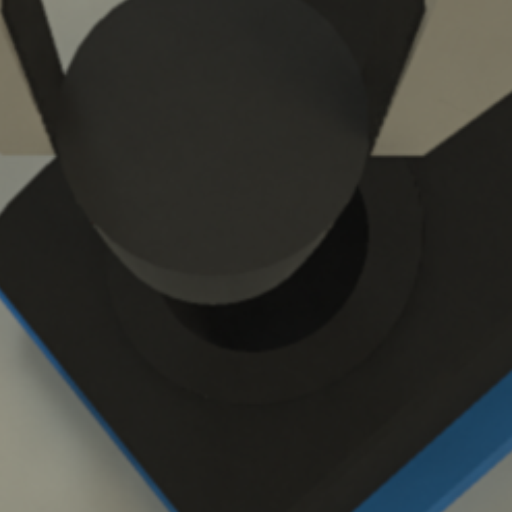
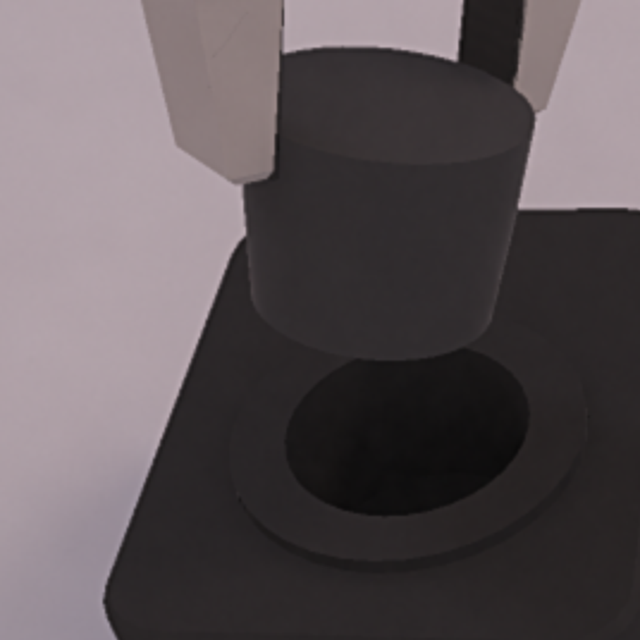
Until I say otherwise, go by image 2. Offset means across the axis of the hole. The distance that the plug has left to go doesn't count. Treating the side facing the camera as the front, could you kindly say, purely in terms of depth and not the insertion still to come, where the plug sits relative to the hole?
Behind it
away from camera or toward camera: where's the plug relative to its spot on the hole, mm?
away from camera, 1 mm
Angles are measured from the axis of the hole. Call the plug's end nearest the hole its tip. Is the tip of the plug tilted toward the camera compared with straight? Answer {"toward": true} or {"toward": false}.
{"toward": true}
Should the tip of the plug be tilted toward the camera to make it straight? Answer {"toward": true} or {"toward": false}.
{"toward": false}
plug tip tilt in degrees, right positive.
-16
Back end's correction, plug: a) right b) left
b
